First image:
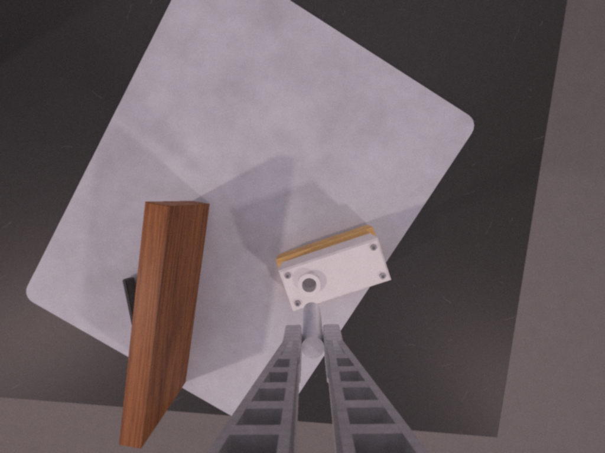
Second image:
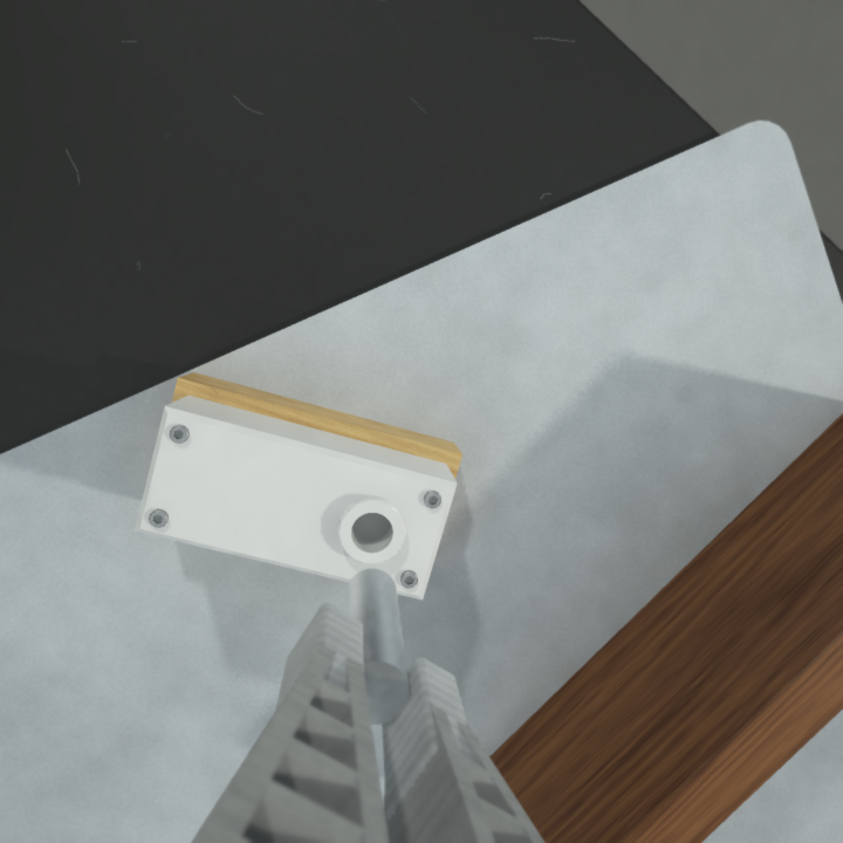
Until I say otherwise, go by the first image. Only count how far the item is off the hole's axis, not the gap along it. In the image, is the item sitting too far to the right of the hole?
Yes

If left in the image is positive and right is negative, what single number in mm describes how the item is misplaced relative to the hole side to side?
-1.3 mm

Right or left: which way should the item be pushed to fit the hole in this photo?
It should be pushed to the left.
